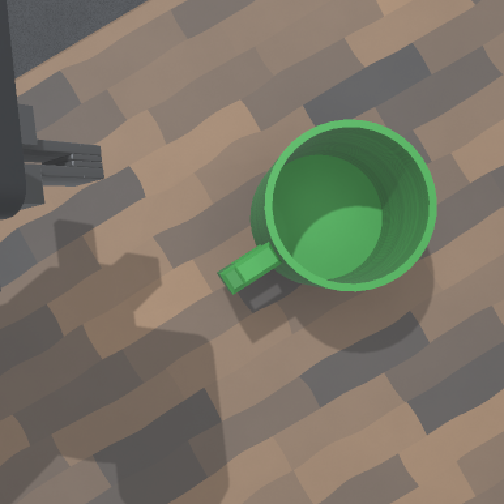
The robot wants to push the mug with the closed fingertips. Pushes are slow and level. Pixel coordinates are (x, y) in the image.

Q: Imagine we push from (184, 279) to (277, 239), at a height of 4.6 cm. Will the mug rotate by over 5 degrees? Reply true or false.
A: false
